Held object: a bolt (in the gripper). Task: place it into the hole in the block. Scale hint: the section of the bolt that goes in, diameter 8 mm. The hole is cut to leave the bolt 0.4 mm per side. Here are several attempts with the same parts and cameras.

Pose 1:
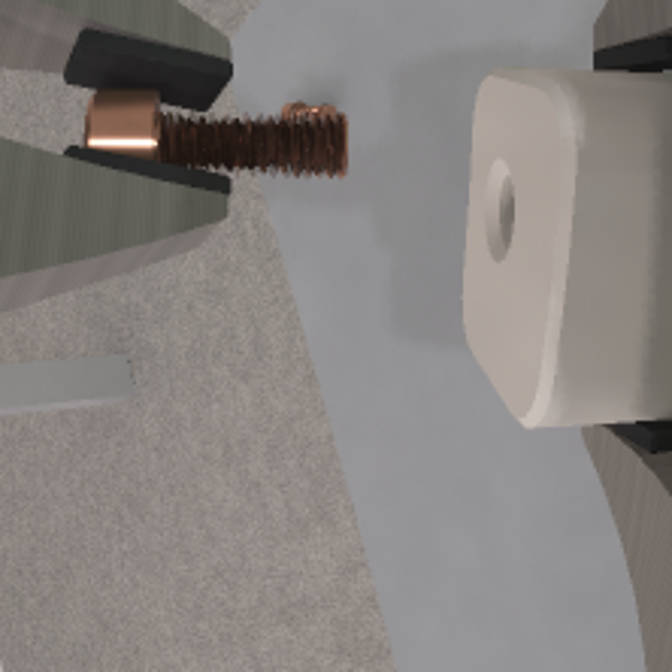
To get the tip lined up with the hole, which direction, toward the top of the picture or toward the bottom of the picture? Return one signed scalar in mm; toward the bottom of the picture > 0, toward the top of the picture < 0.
+7

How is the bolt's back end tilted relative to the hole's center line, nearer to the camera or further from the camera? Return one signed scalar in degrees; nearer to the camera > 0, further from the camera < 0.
0

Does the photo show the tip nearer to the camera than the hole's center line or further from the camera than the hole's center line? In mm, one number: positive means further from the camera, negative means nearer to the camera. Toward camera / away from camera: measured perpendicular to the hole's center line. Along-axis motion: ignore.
+4

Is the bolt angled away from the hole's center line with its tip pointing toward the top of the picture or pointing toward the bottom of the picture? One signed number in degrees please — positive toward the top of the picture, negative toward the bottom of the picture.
0

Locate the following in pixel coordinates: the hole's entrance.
(498, 210)

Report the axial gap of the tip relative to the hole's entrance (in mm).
17 mm

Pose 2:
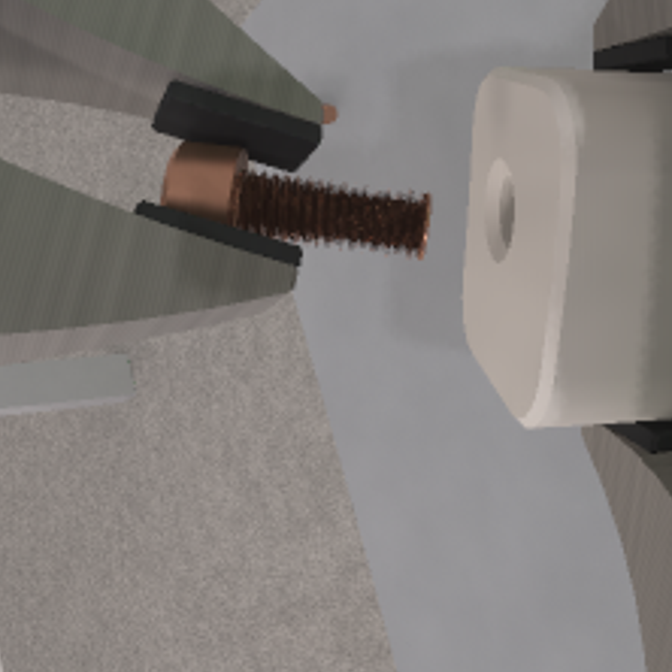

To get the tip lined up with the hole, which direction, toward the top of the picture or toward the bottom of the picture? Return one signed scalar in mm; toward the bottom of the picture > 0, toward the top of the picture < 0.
-2

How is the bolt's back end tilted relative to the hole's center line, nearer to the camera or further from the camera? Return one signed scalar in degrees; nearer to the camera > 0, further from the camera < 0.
-9

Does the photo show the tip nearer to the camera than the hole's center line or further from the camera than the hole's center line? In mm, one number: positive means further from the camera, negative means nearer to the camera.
-1

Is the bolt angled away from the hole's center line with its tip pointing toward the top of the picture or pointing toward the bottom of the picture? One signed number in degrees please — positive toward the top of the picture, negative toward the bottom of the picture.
-7

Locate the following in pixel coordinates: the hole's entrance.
(498, 210)

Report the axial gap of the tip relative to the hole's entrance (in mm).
9 mm

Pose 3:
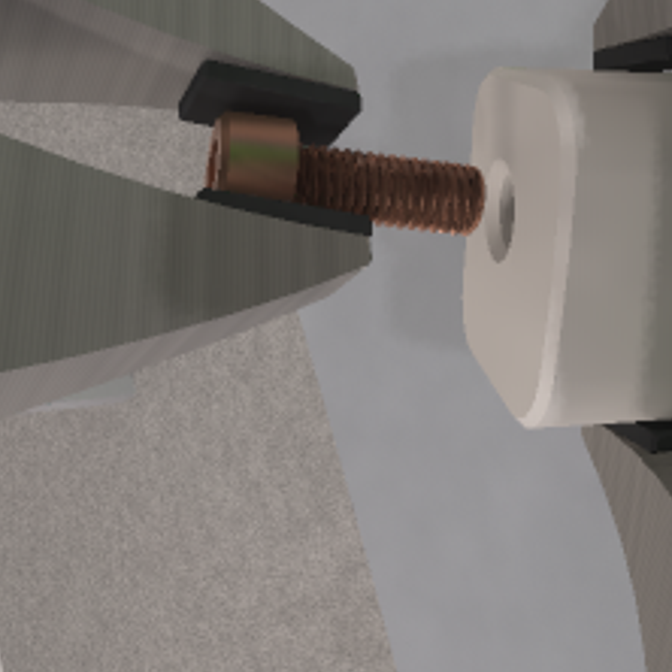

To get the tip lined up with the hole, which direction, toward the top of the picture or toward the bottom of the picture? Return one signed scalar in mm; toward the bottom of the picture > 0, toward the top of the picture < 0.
+1

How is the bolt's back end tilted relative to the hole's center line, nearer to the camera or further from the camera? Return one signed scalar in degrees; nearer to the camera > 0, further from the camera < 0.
+9

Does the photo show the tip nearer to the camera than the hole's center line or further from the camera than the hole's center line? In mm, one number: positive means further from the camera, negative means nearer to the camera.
-2

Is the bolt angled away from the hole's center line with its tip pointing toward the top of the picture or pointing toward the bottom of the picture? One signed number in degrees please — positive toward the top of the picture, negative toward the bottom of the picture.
-6

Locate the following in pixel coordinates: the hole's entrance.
(498, 210)

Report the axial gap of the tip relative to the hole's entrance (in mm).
4 mm

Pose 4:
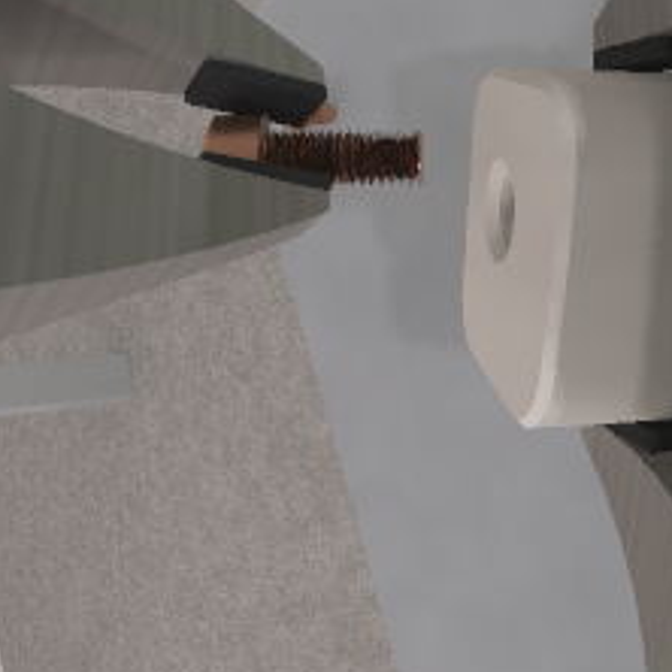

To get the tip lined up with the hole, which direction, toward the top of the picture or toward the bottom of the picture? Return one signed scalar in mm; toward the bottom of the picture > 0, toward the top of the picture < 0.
+6

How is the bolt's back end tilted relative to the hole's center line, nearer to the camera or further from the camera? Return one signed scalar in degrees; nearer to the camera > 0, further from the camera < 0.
-12

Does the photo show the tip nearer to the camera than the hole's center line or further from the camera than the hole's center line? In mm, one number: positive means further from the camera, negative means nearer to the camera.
+21

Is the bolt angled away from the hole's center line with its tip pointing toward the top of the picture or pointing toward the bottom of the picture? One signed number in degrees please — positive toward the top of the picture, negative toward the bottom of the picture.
+1

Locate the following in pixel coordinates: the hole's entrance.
(498, 210)

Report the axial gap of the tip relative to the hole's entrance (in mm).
5 mm

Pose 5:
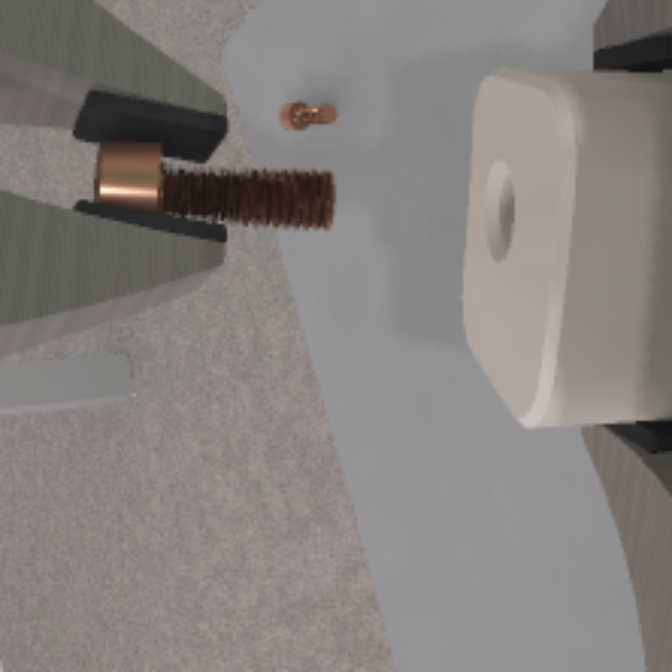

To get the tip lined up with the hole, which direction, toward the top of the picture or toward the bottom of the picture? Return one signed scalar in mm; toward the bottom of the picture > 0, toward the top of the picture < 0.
+1

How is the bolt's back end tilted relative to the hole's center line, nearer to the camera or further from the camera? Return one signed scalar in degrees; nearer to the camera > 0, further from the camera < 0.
+4

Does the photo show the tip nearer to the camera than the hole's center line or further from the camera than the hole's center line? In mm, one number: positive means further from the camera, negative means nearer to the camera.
+14

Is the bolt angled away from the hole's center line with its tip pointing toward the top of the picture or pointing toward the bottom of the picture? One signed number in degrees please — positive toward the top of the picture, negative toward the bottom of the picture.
-2

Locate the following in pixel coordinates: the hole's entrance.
(498, 210)

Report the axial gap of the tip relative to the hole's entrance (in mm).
18 mm

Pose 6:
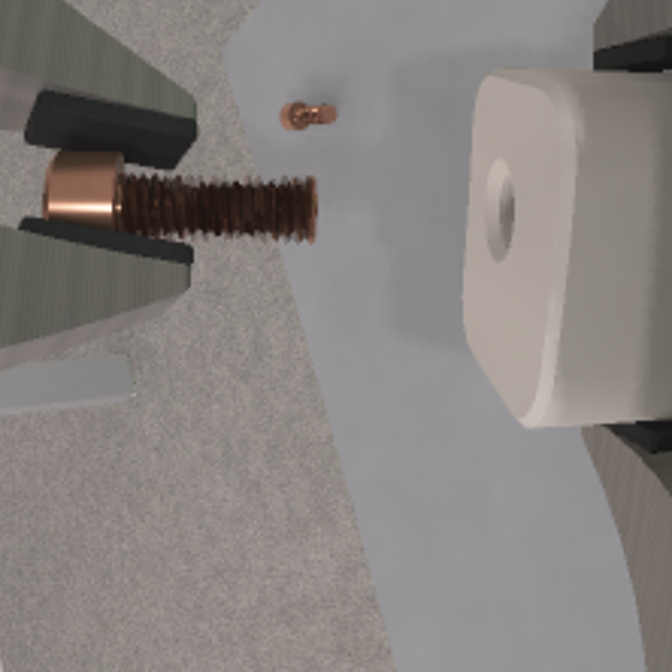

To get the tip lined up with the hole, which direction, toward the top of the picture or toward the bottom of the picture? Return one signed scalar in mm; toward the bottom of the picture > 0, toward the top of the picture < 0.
0

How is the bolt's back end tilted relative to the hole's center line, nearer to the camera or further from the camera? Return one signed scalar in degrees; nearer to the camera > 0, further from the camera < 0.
0

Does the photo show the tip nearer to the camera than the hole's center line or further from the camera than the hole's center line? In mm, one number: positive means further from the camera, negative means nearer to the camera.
0

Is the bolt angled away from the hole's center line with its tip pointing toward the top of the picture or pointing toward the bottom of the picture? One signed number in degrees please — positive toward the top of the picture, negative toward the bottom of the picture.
0

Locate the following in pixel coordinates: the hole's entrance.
(498, 210)

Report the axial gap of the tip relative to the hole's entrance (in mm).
21 mm
